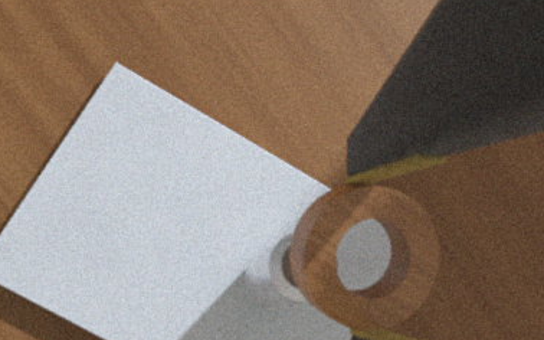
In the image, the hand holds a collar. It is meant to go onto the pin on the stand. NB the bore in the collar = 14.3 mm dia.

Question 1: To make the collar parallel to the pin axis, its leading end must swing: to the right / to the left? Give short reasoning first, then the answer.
Leading end at [355, 252]
10 mm back along its center line: [375, 259]
If it were straight, that would be at [370, 246]
The difference has a component of 5.3 px to the right
At about 5.47 px/mm, that's 5.3 / 5.47 = 1.0 mm
Its back end leans asin(1.0 / 10) = 6° that way, so its leading end points to the left
So: right
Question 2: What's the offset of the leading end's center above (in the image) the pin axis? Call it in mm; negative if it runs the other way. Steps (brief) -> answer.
Leading end at [355, 252], pin at [305, 265]
Gap along the axis ≈ 3.2 mm
Pushed straight on, it lands at [351, 254]
Its miss has a component of 12.2 px toward the top of the picture
Scale that way ≈ 5.26 px/mm
Offset = 12.2 / 5.26 = 2.3 mm
So: 2.3
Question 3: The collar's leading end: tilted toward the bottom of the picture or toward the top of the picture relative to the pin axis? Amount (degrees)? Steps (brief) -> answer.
Leading end at [355, 252]
10 mm back along its center line: [375, 259]
If it were straight, that would be at [370, 246]
The difference has a component of 12.9 px toward the bottom of the picture
At about 5.66 px/mm, that's 12.9 / 5.66 = 2.3 mm
Its back end leans asin(2.3 / 10) = 13° that way, so its leading end points toward the top of the picture
So: 13° up
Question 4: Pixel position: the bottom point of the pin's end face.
[305, 290]
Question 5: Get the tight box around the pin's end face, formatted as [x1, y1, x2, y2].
[281, 240, 329, 289]
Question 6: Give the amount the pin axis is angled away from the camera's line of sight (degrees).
13
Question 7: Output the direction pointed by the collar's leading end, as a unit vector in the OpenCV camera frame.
[-0.37, -0.08, 0.93]
